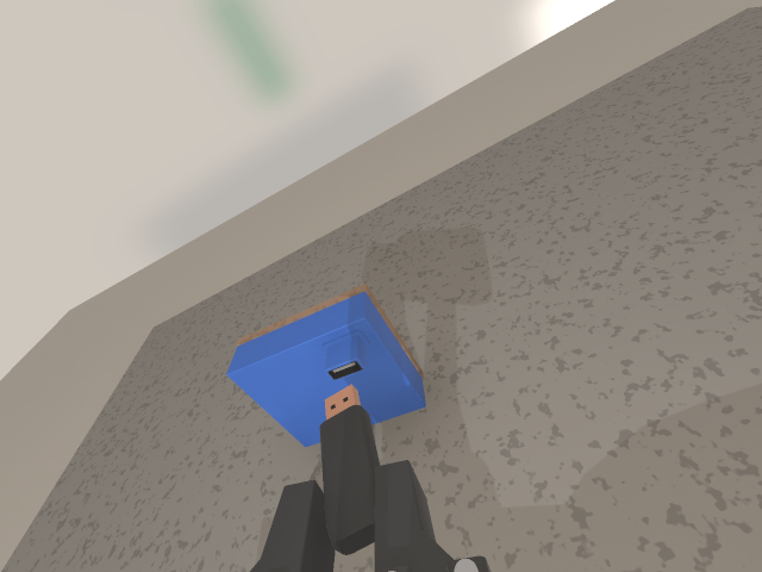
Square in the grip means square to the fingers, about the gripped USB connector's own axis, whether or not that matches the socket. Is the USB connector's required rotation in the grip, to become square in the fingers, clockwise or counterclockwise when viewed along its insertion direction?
Clockwise
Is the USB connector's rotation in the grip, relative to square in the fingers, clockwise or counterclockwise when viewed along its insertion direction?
Counterclockwise
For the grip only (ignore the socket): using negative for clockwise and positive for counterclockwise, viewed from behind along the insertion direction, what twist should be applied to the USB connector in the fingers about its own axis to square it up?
-11.3°
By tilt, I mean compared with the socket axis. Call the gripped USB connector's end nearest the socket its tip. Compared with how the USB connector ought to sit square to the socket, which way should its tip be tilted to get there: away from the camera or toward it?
Toward it
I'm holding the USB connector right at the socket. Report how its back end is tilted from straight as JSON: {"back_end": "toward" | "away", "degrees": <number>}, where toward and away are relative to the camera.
{"back_end": "toward", "degrees": 6.0}
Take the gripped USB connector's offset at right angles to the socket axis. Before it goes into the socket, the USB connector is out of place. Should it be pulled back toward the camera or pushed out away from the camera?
Pulled back
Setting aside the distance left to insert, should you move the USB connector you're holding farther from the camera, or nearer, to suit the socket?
Nearer
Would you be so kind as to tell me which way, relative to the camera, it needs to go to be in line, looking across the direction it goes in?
Toward the camera
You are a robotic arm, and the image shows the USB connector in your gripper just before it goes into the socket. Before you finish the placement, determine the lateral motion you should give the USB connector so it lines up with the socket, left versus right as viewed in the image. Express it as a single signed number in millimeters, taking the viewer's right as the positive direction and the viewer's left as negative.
+1 mm
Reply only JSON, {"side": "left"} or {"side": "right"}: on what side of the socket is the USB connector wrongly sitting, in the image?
{"side": "left"}
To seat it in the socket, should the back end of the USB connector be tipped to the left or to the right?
left
